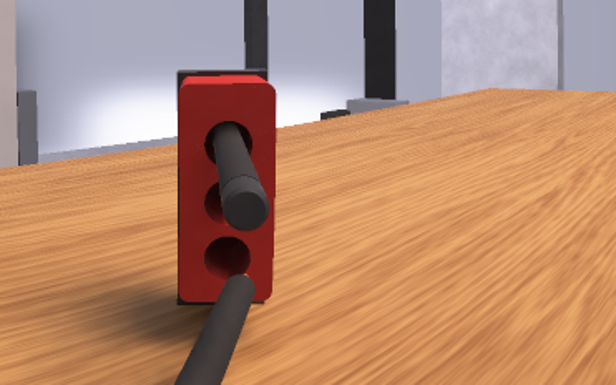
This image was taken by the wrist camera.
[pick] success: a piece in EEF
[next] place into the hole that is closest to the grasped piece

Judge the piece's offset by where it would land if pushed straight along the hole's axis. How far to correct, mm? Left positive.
5.3 mm
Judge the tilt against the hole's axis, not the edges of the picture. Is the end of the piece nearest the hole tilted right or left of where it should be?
right
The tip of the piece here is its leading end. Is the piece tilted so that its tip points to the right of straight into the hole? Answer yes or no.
yes
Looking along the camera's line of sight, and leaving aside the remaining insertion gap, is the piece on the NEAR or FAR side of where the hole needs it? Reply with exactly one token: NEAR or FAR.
FAR
